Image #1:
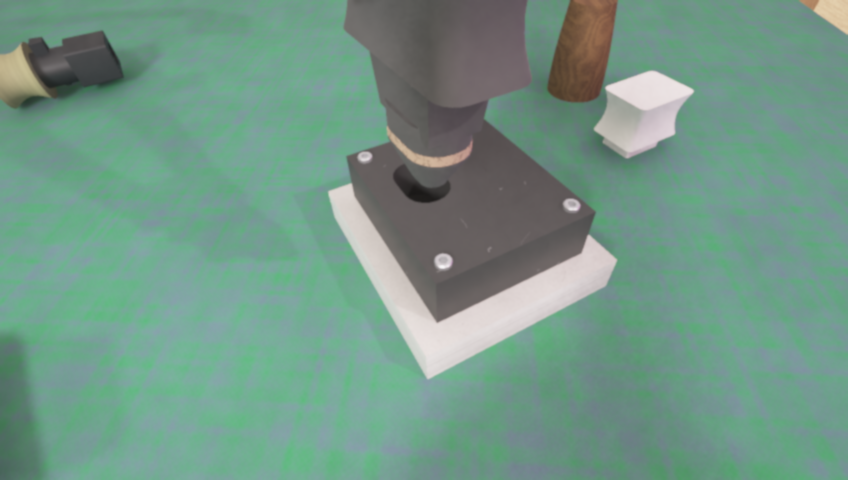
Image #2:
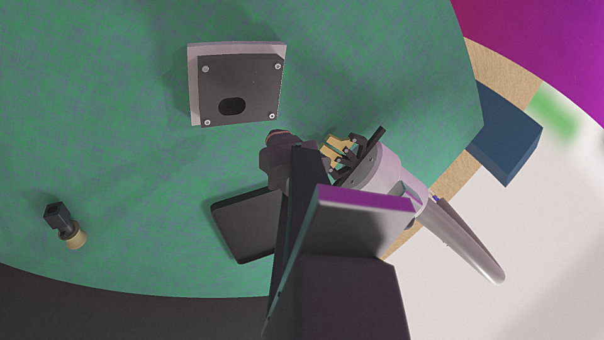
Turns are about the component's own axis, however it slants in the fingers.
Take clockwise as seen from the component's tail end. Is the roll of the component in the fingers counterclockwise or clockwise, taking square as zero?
counterclockwise
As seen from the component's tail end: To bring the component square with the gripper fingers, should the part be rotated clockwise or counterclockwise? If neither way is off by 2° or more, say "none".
clockwise
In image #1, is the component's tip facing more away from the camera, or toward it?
away
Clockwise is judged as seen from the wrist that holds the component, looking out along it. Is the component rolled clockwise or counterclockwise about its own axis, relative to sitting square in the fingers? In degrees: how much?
6° counterclockwise
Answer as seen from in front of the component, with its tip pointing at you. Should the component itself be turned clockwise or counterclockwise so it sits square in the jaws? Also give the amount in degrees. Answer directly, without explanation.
6° counterclockwise
